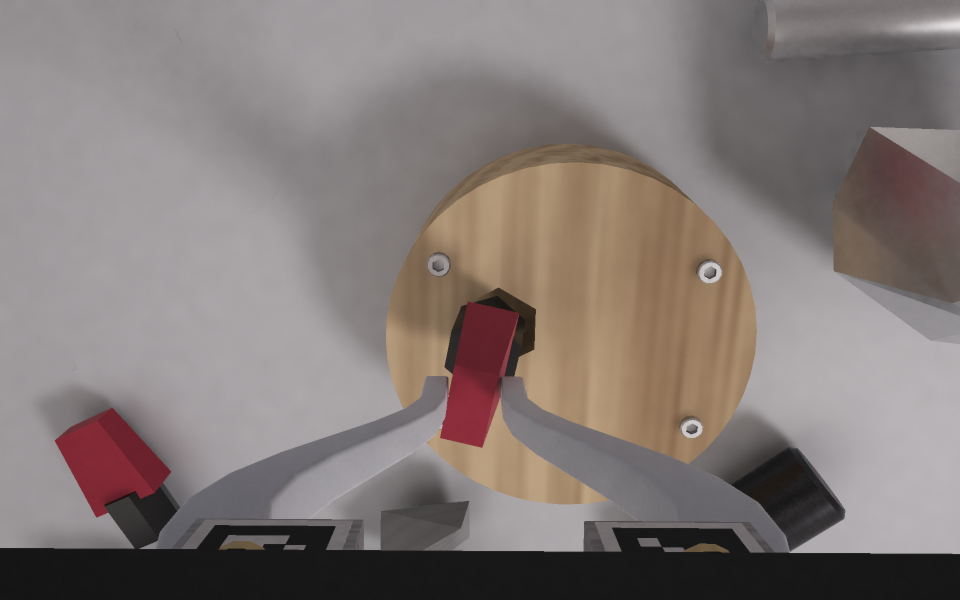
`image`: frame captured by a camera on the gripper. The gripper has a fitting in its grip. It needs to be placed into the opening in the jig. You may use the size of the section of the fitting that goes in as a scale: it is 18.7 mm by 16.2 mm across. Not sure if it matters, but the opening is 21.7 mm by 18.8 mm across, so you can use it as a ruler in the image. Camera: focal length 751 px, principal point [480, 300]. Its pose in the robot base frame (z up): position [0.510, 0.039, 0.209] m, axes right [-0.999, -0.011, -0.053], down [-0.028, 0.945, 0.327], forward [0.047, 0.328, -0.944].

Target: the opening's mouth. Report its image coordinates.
[497, 328]
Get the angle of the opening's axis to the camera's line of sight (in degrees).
21 deg
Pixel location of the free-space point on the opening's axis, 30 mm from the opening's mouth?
[493, 379]
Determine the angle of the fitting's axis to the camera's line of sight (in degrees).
22 deg
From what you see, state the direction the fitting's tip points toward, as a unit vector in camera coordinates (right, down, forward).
[0.11, -0.33, 0.94]
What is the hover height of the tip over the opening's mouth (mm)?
1.3 mm
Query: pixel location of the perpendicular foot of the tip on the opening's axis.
[497, 330]
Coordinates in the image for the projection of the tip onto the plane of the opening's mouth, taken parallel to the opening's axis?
[490, 327]
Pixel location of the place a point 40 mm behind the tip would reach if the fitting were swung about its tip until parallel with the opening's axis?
[481, 401]
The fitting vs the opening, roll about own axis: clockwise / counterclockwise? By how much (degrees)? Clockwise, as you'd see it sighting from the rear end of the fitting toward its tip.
Clockwise, 10 deg
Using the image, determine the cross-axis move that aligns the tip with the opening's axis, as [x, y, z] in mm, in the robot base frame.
[-1.9, 0.3, 0.0]
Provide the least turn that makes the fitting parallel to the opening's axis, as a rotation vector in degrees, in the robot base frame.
[0, -3, 0]
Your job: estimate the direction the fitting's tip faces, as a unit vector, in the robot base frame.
[-0.06, 0.00, -1.00]
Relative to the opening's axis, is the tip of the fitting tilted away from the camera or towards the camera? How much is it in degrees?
0 deg
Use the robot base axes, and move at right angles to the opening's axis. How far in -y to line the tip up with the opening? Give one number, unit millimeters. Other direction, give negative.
-0.3
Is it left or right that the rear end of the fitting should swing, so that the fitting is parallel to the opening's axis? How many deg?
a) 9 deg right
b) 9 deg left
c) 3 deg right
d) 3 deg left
c
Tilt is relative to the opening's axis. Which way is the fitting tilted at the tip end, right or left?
Right
